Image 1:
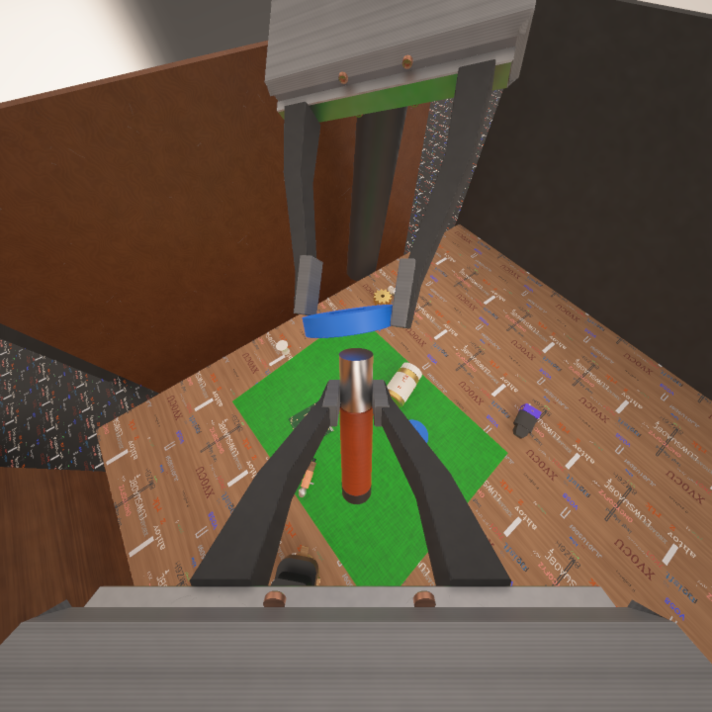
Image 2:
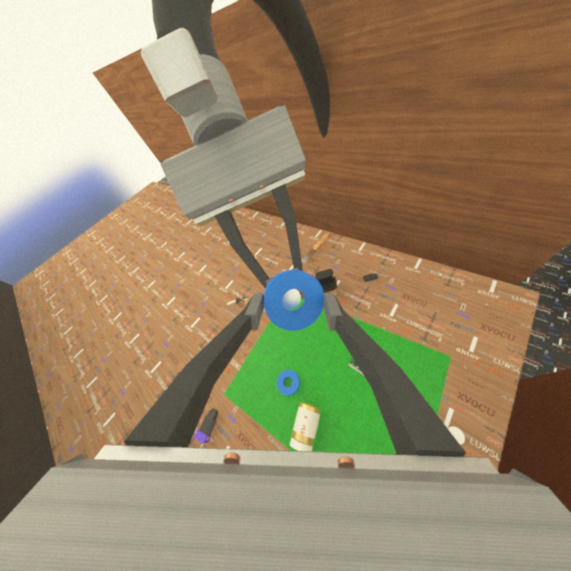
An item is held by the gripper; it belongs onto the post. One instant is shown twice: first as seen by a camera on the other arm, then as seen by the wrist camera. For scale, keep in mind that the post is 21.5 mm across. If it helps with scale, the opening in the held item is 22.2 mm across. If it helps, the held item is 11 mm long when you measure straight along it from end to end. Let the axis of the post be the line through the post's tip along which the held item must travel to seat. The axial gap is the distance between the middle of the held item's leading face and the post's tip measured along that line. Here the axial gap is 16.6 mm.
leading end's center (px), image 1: [350, 328]
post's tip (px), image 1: [356, 354]
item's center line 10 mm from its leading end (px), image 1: [347, 312]
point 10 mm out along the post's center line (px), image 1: [356, 338]
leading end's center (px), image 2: [292, 298]
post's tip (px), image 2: [289, 298]
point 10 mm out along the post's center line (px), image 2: [289, 299]
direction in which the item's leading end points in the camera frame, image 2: [-0.17, -0.18, 0.97]
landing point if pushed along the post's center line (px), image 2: [292, 295]
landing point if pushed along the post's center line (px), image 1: [350, 354]
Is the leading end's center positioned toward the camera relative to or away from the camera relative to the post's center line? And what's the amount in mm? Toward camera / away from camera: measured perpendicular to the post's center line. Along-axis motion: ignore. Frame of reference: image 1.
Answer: toward, 1.0 mm
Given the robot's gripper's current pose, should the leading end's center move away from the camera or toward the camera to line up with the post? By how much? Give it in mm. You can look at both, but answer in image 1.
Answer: away, 1.0 mm
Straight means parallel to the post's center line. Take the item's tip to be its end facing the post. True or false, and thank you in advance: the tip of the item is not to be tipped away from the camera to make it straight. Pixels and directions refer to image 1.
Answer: False
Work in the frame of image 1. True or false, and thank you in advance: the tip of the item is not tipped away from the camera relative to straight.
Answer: True
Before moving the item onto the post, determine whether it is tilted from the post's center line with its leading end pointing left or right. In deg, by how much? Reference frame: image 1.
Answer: right, 8 degrees
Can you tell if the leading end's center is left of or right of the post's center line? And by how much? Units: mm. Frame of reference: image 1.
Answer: left, 3.5 mm
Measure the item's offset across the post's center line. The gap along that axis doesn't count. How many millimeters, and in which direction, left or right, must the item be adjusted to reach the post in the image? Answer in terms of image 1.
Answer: 3.5 mm, right
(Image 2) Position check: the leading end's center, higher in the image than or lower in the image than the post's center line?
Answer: higher
